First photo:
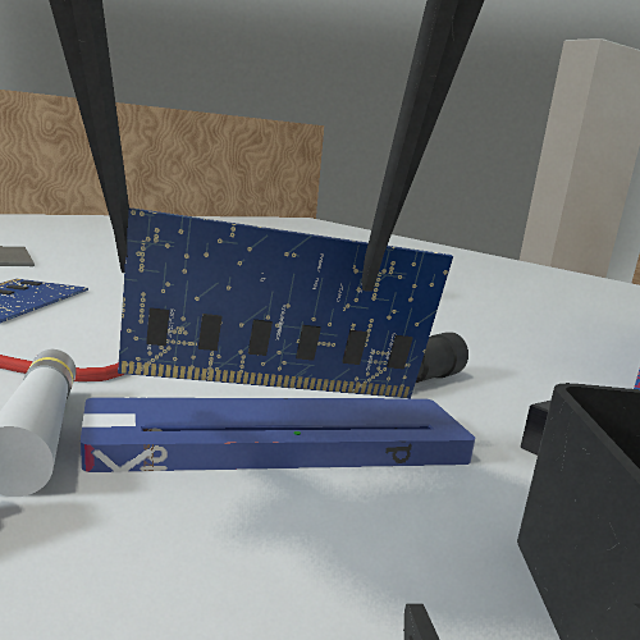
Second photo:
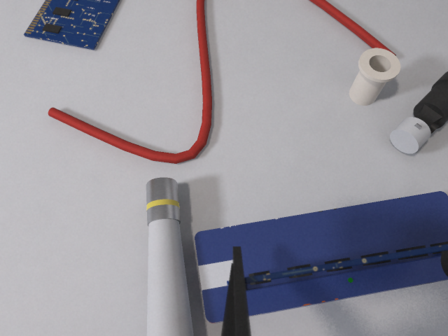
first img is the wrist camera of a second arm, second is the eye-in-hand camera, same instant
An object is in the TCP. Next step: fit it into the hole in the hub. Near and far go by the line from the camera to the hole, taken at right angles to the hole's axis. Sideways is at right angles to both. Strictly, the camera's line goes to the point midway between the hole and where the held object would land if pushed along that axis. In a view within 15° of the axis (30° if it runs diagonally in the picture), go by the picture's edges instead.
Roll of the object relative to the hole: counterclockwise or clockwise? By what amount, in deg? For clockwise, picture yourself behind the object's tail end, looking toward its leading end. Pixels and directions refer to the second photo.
0°
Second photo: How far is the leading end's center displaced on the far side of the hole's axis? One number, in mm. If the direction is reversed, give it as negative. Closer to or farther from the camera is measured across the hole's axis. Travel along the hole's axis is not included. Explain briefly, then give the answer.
The second photo: leading end at [337, 264], hole at [346, 268]
The first photo: leading end at [271, 385], hole at [293, 427]
Let g be the gap along the axis, d the offset away from the second photo's camera, and s the offset downward in the second photo
s ≈ -2.9 mm
In the second photo it looks -2.1 mm out along the axis: 0.35 g + 0.94 d + 0.02 s = -2.1
In the first photo it looks 11.6 mm out along the axis: 0.93 g + 0.2 d - 0.31 s = 11.6
Solving: g = 13.0 mm, d = -7.0 mm
So: -7.0
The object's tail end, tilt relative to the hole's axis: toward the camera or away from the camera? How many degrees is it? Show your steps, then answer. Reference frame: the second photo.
Leading end at [337, 264]
30 mm back along its center line: [375, 258]
If it were straight, that would be at [364, 247]
The difference has a component of 2.6 px away from the camera
At about 2.98 px/mm, that's 2.6 / 2.98 = 0.9 mm
Its tail end leans asin(0.9 / 30) = 2° that way, so its leading end points toward the camera
So: 2° away
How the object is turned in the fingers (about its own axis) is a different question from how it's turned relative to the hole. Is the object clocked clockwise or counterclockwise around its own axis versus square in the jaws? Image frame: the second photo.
Counterclockwise
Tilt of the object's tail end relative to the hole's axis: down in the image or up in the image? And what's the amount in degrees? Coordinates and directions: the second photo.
9° down
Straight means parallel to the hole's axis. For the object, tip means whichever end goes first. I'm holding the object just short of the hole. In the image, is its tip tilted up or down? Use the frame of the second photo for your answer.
Up
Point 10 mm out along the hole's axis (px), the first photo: [296, 396]
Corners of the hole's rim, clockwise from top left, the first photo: [145, 426], [426, 424], [429, 428], [146, 430]
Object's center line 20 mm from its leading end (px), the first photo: [284, 321]
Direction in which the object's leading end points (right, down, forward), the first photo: [-0.19, 0.85, 0.50]
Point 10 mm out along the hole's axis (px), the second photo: [354, 264]
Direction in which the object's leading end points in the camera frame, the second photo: [-0.10, 0.31, 0.95]
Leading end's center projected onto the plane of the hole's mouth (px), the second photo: [329, 270]
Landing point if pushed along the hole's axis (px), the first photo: [268, 427]
